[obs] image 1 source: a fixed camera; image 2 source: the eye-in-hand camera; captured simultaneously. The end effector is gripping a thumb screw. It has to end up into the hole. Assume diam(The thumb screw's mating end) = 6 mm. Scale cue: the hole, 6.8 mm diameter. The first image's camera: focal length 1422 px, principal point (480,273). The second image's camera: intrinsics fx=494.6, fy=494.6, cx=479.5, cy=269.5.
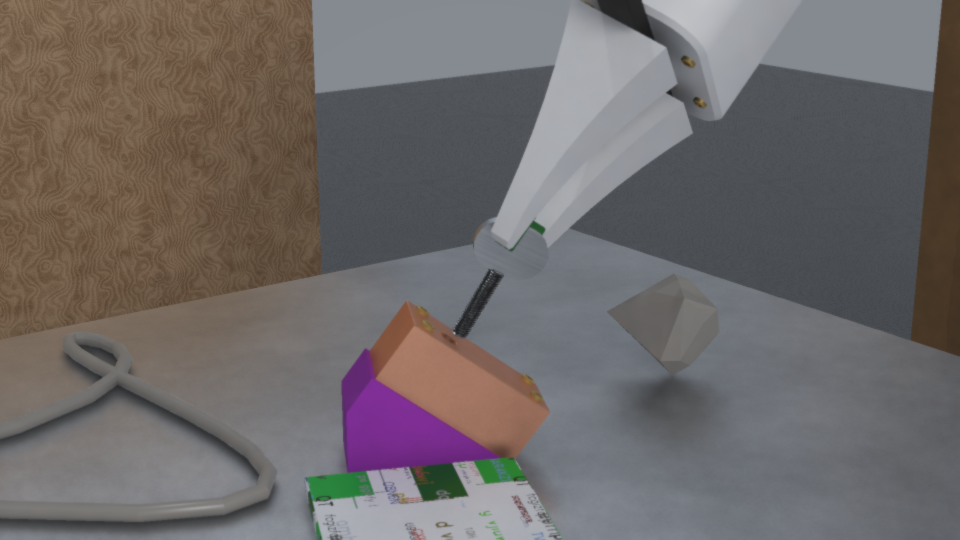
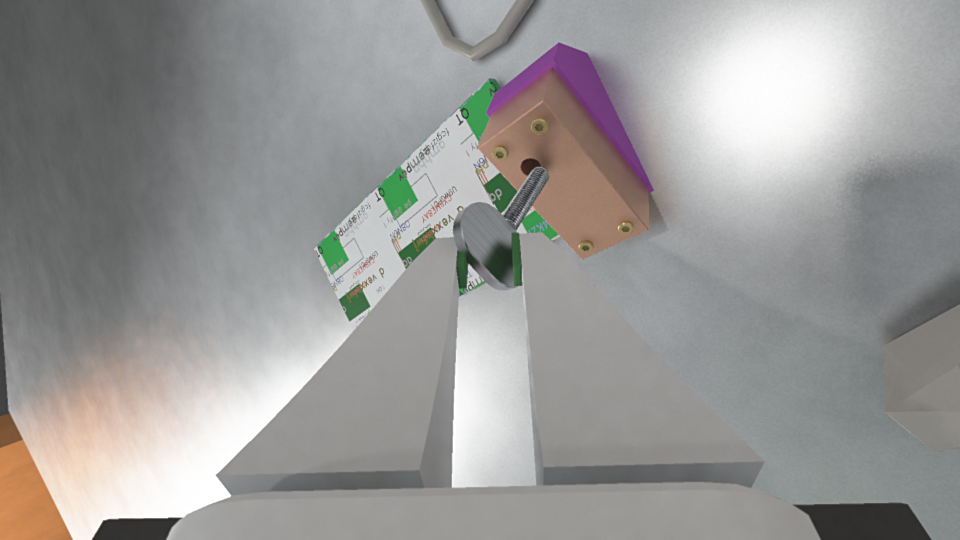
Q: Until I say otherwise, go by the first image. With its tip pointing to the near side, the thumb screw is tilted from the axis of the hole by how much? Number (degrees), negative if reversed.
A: -12
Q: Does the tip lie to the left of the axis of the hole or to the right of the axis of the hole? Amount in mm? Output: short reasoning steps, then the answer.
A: Tip at (458,333), hole at (449,339)
Gap along the axis ≈ 2.8 mm
Pushed straight in, it lands at (453,340)
Its miss has a component of 4.8 px right
Scale that way ≈ 2.92 px/mm
Offset = 4.8 / 2.92 = 1.6 mm
So: 1.6 mm right
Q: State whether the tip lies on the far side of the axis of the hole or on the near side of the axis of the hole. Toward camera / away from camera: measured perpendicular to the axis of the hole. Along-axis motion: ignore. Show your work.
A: The first image: tip at (458,333), hole at (449,339)
The second image: tip at (540,174), hole at (531,167)
Let g be the gap along the axis, d the offset away from the first image's camera, and s the offset to the right in the first image
s ≈ 1.6 mm
In the first image it looks 3.4 mm out along the axis: 0.98 g + 0.2 d = 3.4
In the second image it looks 3.5 mm across the axis (right is positive): 0.83 d + 0.56 s = 3.5
Solving: g = 2.8 mm, d = 3.1 mm
So: far side
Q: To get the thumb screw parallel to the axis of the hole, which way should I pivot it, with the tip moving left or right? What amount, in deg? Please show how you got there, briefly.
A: Tip at (458,333)
30 mm back along its center line: (501,263)
If it were straight, that would be at (510,264)
The difference has a component of 7.4 px left
At about 2.96 px/mm, that's 7.4 / 2.96 = 2.5 mm
Its rear end leans asin(2.5 / 30) = 5° that way, so its tip points right
So: 5° left
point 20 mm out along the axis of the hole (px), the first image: (483,292)
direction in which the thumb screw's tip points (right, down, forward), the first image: [-0.48, 0.80, 0.35]
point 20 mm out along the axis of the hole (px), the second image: (521,205)
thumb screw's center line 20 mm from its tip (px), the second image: (516,211)
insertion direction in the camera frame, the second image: [0.22, -0.70, 0.68]
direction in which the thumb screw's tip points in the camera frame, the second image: [0.43, -0.66, 0.62]
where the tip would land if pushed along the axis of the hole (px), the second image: (542,169)
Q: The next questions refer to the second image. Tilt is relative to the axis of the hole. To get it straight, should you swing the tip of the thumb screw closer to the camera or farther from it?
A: farther
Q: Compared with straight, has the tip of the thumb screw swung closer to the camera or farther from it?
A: closer
